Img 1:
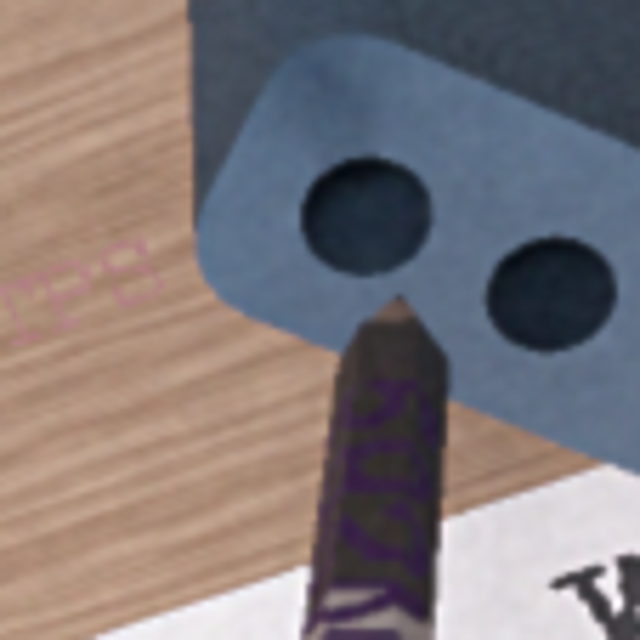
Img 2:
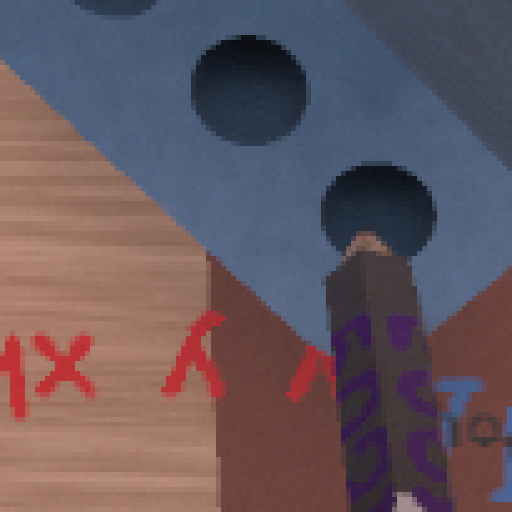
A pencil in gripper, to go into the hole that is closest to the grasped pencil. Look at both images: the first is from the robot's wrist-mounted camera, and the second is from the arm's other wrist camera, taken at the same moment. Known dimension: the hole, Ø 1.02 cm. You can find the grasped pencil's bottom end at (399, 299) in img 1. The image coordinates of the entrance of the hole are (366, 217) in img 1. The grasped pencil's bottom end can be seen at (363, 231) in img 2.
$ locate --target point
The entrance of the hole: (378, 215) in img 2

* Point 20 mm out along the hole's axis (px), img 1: (386, 342)
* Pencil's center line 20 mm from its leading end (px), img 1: (386, 436)
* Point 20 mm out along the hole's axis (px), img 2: (368, 322)
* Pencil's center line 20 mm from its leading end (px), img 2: (382, 357)
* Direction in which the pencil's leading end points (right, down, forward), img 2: [-0.11, -0.50, 0.86]
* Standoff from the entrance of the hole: 9 mm
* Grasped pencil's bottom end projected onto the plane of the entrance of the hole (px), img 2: (368, 185)
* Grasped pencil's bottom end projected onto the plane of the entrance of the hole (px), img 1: (389, 244)
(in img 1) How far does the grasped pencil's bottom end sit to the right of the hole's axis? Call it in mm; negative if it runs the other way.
1
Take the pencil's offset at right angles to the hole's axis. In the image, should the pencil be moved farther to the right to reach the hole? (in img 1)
No
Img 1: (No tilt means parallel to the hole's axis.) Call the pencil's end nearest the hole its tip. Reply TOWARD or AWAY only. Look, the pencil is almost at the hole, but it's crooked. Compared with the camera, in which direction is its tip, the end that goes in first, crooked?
AWAY
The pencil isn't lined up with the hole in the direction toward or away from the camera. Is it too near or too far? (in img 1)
Too far
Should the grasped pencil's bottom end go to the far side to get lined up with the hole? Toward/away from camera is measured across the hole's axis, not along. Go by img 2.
Yes
